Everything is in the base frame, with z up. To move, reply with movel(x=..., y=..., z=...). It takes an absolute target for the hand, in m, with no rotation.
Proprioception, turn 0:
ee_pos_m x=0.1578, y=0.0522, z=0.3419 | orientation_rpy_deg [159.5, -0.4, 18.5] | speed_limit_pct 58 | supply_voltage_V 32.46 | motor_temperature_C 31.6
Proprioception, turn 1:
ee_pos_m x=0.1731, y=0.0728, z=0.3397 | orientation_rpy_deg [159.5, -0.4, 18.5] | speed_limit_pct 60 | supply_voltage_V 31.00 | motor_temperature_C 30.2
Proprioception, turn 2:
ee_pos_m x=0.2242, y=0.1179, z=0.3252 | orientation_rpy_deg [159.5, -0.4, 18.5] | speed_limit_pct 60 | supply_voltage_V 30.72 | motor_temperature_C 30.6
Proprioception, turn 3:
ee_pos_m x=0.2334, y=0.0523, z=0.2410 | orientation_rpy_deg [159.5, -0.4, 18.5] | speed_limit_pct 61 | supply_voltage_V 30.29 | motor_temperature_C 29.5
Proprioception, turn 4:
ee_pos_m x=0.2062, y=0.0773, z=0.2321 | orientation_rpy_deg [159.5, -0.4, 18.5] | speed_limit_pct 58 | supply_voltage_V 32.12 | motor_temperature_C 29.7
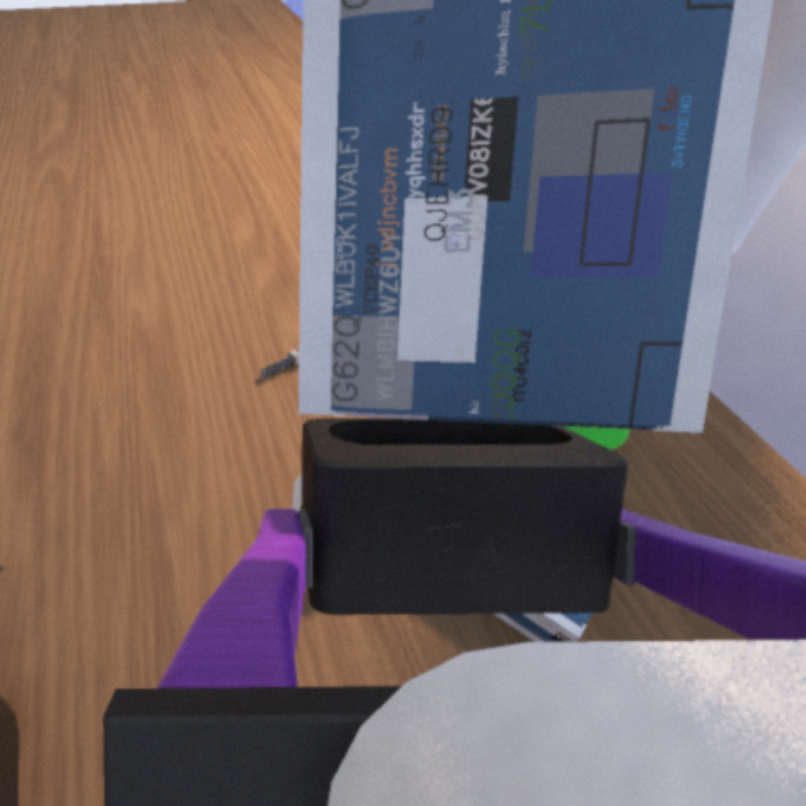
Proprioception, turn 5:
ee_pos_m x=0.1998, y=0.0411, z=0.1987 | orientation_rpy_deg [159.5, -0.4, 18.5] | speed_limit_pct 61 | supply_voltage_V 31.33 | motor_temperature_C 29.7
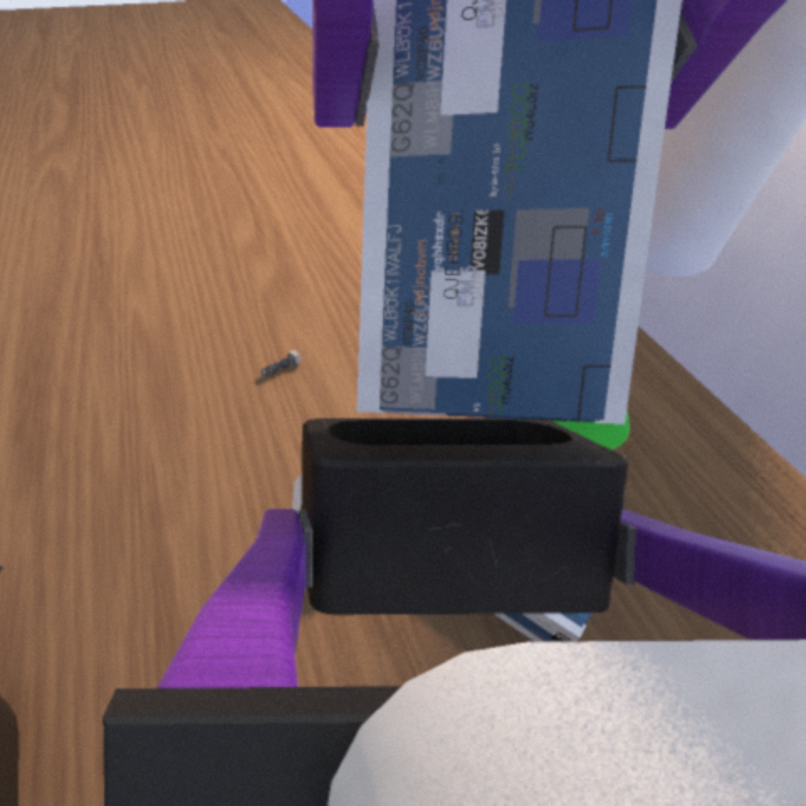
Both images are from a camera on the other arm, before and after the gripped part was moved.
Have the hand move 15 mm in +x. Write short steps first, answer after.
Now at x=0.1998, y=0.0411, z=0.1987
Move by x=0.0150, y=0.0000, z=0.0000
x: 0.1998 + 0.0150 = 0.2148
y: 0.0411 + 0.0000 = 0.0411
z: 0.1987 + 0.0000 = 0.1987
Final answer: movel(x=0.2148, y=0.0411, z=0.1987)

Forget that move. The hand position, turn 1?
x=0.1731, y=0.0728, z=0.3397

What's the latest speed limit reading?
61%
